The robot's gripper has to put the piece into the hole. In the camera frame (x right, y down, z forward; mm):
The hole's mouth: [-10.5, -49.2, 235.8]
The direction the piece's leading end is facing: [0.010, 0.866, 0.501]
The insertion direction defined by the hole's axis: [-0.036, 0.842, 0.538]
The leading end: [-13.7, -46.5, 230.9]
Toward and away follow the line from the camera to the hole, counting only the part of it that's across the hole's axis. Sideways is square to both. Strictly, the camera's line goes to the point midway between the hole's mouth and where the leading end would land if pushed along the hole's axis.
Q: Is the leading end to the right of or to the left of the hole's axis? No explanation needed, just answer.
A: Left
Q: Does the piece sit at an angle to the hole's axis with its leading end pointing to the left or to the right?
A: Right
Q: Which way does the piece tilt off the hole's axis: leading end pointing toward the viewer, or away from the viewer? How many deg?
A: 3° toward
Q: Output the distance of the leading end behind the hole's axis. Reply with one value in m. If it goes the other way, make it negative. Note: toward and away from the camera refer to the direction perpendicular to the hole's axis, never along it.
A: -0.0055
